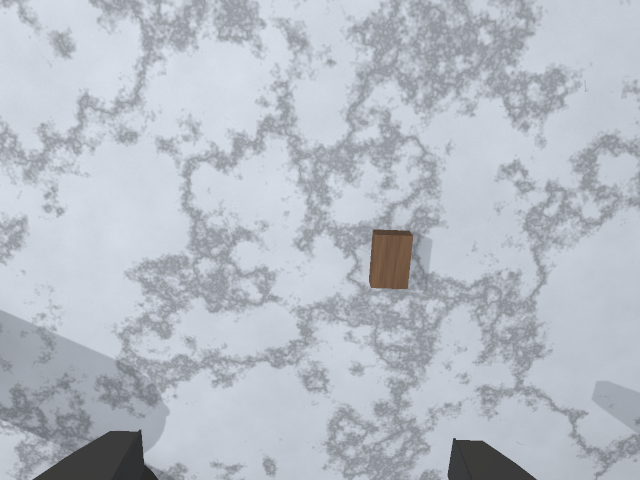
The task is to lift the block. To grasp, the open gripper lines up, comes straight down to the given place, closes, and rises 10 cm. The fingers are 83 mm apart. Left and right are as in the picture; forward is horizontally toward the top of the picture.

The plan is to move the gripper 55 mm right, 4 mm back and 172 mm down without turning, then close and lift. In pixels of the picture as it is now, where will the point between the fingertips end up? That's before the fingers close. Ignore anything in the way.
(394, 256)

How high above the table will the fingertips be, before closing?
5 mm

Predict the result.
It's held firmly, and lifts cleanly.
